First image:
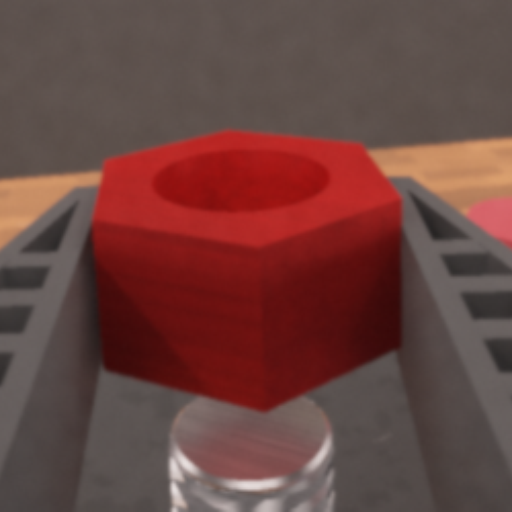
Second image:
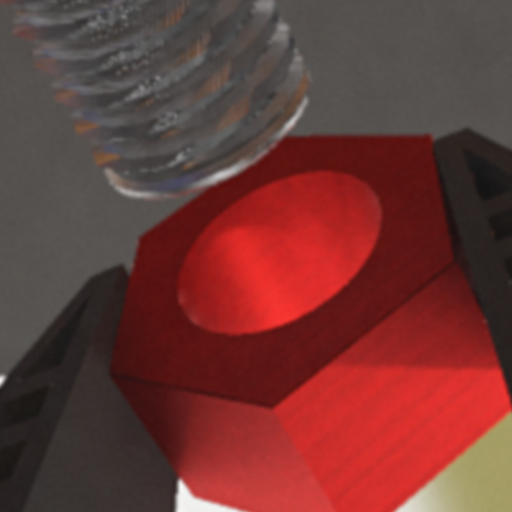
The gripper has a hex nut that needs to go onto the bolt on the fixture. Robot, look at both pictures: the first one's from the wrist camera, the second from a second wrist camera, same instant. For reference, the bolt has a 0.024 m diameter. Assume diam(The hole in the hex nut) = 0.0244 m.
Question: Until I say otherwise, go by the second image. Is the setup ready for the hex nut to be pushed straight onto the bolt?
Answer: Yes. It's lined up and straight, so push it straight on.
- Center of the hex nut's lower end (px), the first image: (246, 316)
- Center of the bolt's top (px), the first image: (250, 427)
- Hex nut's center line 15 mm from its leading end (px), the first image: (242, 214)
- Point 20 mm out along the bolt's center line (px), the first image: (246, 298)
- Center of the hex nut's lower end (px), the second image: (277, 246)
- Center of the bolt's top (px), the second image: (210, 125)
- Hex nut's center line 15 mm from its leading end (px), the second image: (330, 340)
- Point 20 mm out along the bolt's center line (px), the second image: (287, 265)
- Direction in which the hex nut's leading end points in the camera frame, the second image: [-0.41, -0.82, -0.39]
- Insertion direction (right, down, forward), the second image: [-0.40, -0.83, -0.39]
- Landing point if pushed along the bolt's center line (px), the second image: (210, 124)
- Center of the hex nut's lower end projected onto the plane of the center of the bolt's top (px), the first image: (250, 427)
